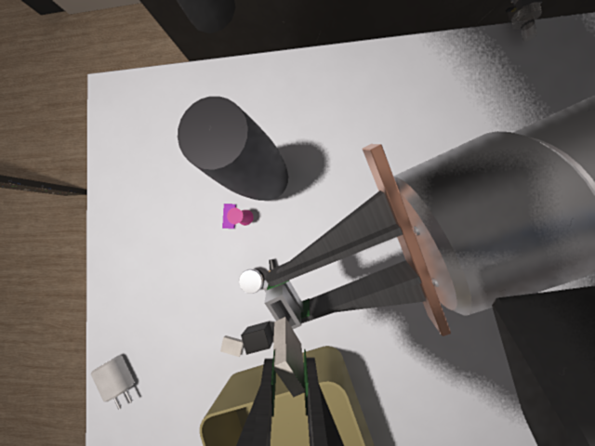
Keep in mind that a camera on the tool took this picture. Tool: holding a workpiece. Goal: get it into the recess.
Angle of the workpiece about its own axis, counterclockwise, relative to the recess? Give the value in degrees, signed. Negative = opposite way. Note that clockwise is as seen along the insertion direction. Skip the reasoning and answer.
-1

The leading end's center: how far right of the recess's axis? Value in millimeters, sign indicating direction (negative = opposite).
3.0

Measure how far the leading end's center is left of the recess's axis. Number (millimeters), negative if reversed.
-3.0

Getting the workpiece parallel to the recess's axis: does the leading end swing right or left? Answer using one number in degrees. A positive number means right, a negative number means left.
1

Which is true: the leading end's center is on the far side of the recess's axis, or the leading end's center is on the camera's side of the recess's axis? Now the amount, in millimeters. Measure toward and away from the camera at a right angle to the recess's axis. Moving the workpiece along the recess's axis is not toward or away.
Camera's side, 3.2 mm

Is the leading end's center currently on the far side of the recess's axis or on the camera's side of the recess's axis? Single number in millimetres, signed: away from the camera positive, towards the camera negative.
-3.2

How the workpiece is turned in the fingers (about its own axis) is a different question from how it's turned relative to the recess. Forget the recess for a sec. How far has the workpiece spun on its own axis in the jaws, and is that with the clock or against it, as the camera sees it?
27 degrees against the clock

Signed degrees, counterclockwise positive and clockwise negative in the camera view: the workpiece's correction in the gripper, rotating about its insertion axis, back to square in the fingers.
-27°
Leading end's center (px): [288, 332]
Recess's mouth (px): [283, 314]
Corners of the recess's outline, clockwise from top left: [269, 304], [280, 299], [296, 324], [285, 329]
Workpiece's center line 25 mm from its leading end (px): [289, 377]
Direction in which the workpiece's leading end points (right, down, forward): [-0.06, -0.28, 0.96]
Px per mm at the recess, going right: 1.7
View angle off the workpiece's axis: 42 degrees
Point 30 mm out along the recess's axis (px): [281, 358]
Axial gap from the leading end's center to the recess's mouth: 17.6 mm
